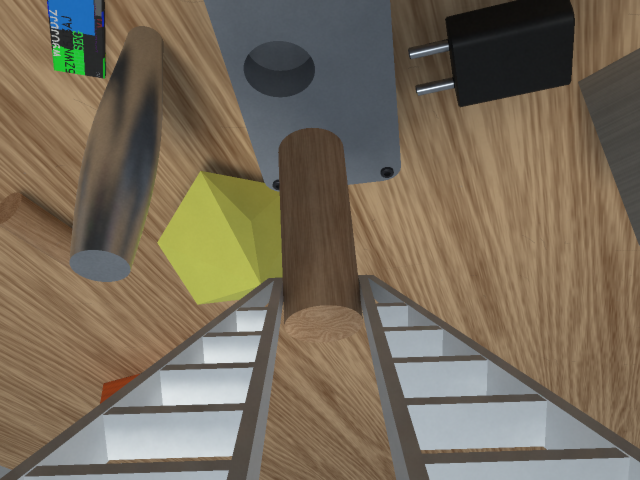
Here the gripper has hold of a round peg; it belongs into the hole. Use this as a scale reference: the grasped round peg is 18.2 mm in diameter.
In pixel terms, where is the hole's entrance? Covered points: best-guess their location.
(279, 70)

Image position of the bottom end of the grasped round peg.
(311, 151)

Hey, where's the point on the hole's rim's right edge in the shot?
(315, 70)

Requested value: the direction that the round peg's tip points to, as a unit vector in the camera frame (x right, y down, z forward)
[-0.06, -0.82, 0.58]

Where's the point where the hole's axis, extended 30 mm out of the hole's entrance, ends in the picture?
(278, 138)

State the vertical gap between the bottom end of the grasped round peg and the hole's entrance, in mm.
40.6 mm

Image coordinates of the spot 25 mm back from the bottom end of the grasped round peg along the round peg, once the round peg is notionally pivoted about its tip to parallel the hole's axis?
(312, 223)

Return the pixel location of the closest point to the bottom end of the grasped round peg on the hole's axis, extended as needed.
(278, 165)

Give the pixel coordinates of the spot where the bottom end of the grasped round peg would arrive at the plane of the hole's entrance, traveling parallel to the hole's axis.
(308, 55)

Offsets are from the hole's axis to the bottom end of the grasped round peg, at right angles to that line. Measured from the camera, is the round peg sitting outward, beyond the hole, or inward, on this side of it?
Inward

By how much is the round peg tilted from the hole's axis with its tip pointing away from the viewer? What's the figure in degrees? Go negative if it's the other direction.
0

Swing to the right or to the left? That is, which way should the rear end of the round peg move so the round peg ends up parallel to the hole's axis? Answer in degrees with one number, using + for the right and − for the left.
-2

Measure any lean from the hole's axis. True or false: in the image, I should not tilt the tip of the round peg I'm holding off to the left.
True

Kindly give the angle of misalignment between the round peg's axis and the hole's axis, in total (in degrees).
2°
